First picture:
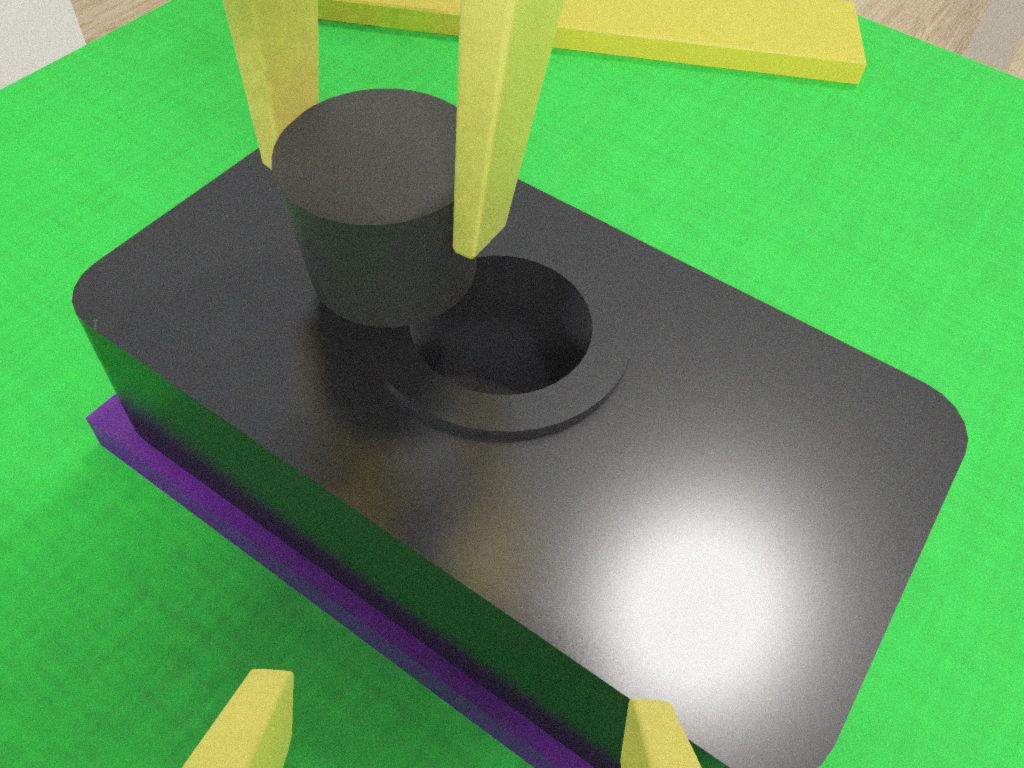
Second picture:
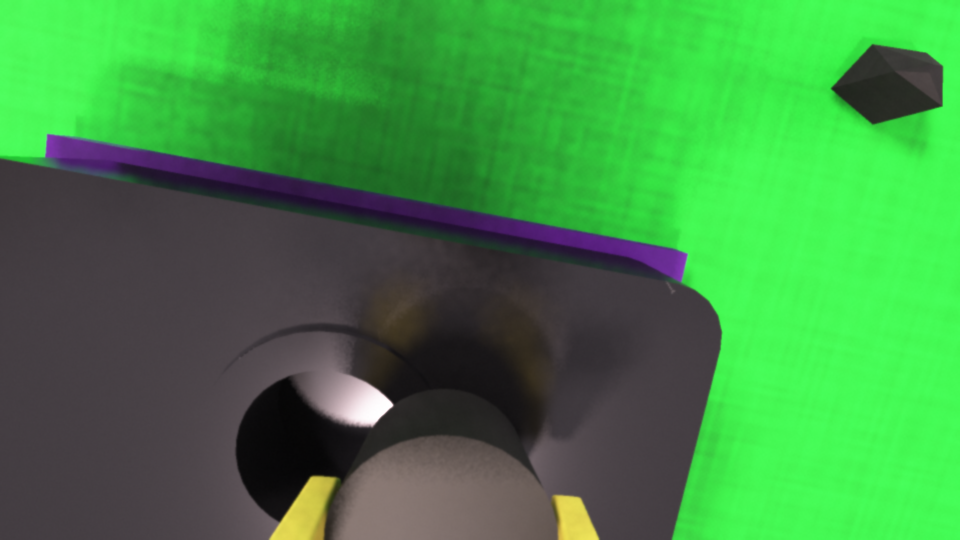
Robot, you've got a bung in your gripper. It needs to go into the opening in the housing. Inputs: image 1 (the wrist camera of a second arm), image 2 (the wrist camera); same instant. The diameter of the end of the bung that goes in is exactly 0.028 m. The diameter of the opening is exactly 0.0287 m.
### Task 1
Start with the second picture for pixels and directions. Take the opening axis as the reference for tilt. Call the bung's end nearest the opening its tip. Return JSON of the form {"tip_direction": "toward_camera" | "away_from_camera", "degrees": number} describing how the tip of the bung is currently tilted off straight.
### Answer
{"tip_direction": "away_from_camera", "degrees": 2}
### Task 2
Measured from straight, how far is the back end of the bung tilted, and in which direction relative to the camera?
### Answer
2°, toward the camera
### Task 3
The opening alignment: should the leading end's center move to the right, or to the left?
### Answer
left
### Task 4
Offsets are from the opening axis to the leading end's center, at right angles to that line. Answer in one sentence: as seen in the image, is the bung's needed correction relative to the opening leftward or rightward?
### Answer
Its needed correction is leftward.
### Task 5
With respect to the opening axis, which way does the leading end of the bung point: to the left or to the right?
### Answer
left
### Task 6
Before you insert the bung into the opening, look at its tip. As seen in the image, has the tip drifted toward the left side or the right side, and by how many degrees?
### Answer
The left side, 2 degrees
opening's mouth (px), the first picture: (501, 321)
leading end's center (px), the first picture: (393, 264)
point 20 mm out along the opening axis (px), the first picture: (507, 226)
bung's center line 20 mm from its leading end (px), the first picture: (380, 165)
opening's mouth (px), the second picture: (323, 454)
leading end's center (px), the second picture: (442, 468)
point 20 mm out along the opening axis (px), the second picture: (287, 522)
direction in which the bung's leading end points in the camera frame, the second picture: [-0.05, -0.14, 0.99]
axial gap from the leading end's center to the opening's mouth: 2 mm
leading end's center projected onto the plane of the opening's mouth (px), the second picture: (443, 461)
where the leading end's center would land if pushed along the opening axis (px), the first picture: (394, 273)
